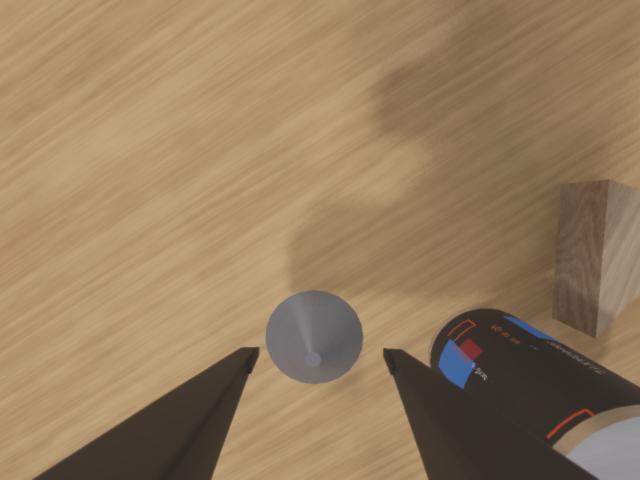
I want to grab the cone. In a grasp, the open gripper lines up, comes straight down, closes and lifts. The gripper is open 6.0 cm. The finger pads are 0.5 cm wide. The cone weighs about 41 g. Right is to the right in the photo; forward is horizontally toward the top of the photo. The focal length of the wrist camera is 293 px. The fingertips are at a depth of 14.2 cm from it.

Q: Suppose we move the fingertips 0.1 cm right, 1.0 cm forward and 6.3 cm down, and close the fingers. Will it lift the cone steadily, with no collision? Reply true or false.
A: false

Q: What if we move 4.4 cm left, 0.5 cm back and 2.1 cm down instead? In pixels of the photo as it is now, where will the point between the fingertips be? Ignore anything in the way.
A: [242, 341]

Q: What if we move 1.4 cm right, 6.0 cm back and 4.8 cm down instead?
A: [341, 402]
